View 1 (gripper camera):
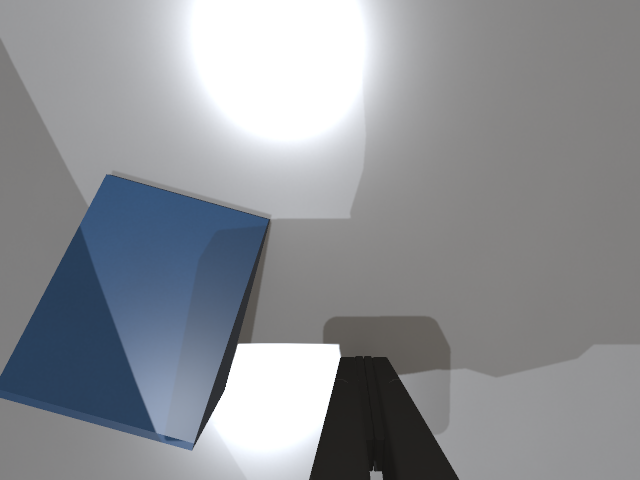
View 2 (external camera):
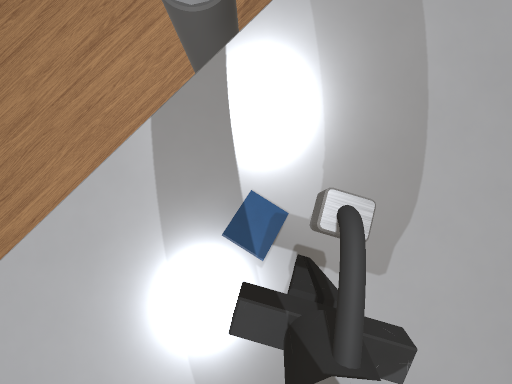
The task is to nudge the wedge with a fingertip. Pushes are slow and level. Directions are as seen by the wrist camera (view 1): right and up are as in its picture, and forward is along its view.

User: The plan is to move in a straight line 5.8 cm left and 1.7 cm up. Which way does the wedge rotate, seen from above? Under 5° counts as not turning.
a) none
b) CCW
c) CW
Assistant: a
